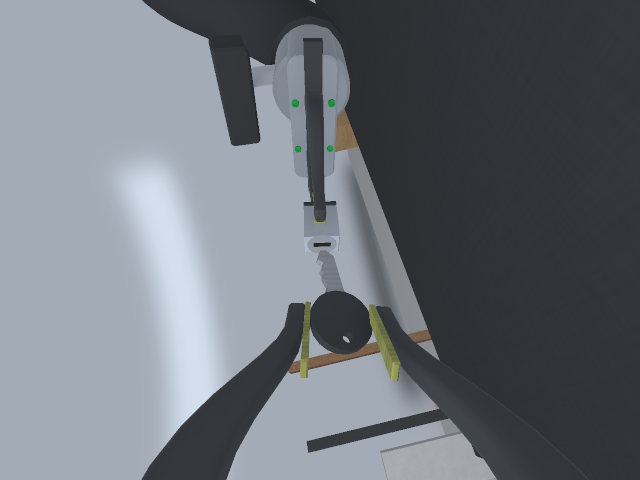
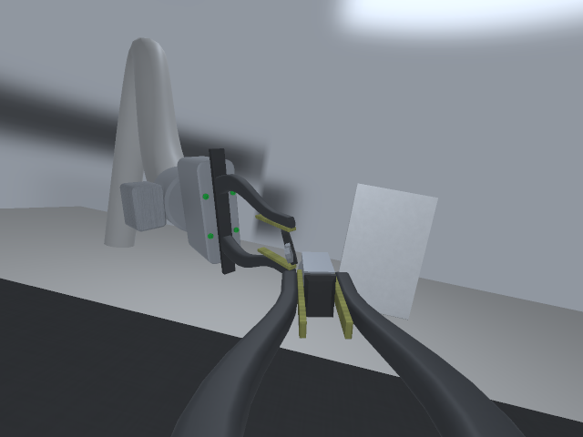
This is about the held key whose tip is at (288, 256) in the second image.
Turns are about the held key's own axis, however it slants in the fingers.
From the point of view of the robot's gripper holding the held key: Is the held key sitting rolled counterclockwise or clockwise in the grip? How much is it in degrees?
16° clockwise
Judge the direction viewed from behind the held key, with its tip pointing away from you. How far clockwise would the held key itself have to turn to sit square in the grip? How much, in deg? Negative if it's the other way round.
-16
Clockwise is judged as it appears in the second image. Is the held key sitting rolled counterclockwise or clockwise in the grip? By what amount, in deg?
16° counterclockwise
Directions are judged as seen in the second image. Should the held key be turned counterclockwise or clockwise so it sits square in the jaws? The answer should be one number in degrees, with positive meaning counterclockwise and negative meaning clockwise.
-16
